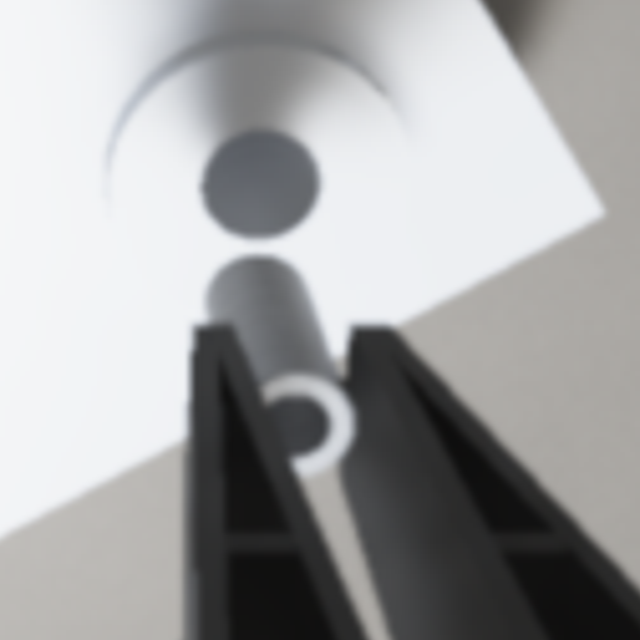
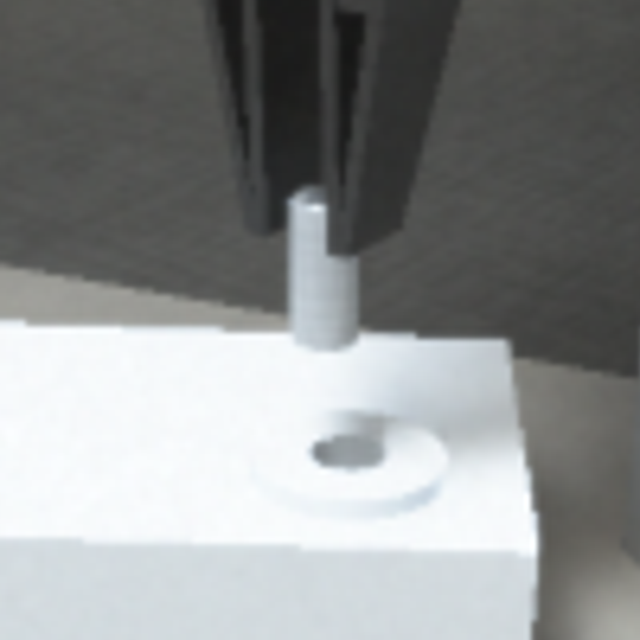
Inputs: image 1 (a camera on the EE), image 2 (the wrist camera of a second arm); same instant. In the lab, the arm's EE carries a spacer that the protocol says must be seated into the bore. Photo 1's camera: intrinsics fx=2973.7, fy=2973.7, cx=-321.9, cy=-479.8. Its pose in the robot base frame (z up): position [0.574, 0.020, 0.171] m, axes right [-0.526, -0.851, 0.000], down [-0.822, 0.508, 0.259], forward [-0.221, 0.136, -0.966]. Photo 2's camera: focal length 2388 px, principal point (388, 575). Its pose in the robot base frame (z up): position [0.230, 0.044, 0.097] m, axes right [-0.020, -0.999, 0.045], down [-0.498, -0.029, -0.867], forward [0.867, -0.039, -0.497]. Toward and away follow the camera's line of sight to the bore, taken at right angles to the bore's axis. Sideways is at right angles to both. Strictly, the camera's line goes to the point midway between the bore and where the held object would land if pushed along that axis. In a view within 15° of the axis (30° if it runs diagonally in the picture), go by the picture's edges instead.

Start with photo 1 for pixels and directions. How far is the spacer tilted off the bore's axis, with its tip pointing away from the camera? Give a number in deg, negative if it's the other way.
2
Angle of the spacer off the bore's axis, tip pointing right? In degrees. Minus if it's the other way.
2
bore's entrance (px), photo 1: (260, 185)
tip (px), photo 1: (257, 302)
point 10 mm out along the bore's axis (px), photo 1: (288, 255)
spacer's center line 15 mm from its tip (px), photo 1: (293, 419)
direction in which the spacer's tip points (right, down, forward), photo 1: [0.04, -0.24, 0.97]
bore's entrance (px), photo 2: (348, 453)
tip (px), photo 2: (324, 339)
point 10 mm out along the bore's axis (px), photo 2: (352, 371)
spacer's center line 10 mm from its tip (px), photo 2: (325, 250)
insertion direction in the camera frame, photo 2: [-0.04, 0.87, 0.50]
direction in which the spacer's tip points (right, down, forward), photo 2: [-0.02, 0.89, 0.46]
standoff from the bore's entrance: 14 mm
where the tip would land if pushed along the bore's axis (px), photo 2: (320, 452)
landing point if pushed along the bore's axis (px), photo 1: (221, 204)
